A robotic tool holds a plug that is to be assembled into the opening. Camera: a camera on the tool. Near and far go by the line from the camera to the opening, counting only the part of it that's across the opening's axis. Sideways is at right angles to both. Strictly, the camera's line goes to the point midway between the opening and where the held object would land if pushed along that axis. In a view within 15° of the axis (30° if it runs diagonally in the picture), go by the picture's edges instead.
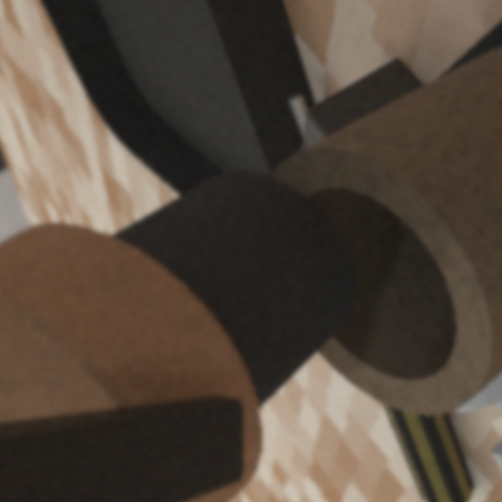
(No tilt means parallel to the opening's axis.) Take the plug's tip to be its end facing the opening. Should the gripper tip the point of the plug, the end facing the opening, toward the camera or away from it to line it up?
Toward the camera
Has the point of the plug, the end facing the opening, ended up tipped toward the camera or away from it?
Away from it
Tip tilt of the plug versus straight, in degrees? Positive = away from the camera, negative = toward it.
+5°
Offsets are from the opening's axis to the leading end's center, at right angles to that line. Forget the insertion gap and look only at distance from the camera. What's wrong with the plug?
Too far from the camera.
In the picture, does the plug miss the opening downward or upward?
It misses upward in the picture.
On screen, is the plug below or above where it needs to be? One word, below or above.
above
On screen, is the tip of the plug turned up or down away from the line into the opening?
up
